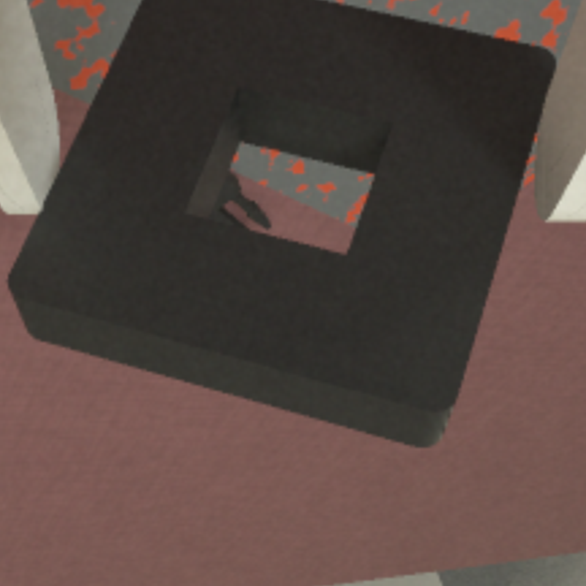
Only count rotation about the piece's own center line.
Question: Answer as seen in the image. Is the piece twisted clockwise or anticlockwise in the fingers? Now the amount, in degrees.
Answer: clockwise, 16.0°
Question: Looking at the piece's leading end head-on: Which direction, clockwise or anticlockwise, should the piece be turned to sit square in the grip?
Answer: clockwise
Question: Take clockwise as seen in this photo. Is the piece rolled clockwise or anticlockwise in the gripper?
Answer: clockwise
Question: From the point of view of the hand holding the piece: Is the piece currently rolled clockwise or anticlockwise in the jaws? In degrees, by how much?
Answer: clockwise, 16.0°
